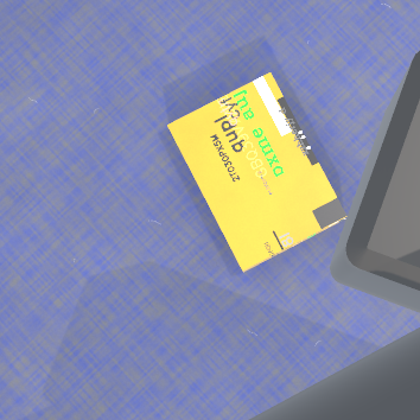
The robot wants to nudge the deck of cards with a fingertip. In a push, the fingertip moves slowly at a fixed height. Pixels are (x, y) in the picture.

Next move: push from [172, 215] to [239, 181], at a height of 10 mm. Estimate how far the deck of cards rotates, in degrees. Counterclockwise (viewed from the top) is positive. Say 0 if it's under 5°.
0
